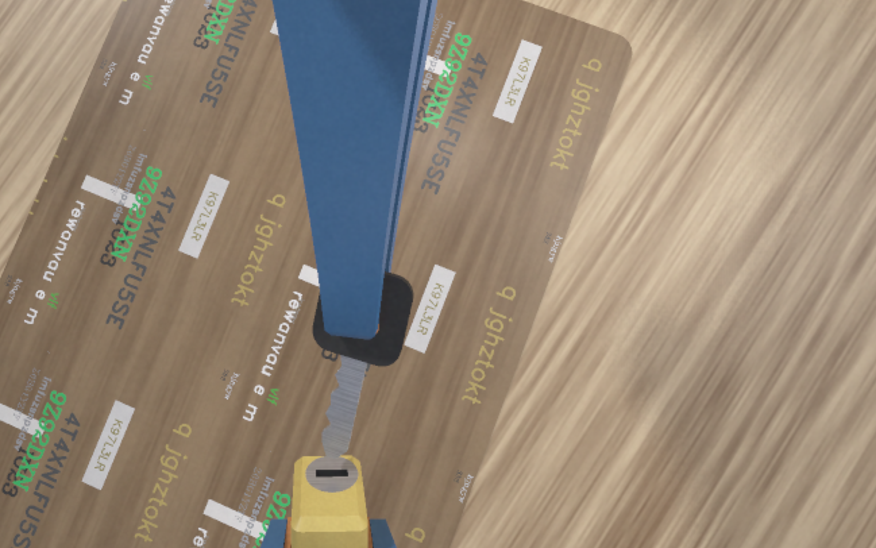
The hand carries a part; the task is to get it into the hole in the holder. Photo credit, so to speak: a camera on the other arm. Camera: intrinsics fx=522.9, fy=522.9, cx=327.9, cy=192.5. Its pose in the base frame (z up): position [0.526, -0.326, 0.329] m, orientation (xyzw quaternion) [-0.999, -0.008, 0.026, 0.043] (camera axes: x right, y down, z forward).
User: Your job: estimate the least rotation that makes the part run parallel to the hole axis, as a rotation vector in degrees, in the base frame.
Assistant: [4, -3, 11]
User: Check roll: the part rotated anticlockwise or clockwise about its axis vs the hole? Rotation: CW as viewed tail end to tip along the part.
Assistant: clockwise
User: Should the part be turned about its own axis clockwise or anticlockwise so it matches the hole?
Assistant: anticlockwise
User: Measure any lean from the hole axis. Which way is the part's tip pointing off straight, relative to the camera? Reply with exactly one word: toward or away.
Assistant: toward
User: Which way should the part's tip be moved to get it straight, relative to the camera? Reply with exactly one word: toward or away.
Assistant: away
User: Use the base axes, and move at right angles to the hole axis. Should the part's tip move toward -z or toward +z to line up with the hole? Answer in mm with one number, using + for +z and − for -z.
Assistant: 0.2
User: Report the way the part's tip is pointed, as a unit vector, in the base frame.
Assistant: [-0.19, -0.97, -0.18]
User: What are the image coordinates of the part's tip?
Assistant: (331, 455)
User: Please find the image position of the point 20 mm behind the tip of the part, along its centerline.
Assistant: (347, 381)
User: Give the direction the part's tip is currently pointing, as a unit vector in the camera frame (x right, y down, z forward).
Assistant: [-0.20, 0.97, 0.11]
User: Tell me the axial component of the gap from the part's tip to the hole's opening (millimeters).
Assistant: 4.8
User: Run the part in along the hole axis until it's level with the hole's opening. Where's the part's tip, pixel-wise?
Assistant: (331, 472)
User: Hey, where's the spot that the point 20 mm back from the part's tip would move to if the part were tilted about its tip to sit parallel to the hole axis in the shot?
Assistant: (331, 382)
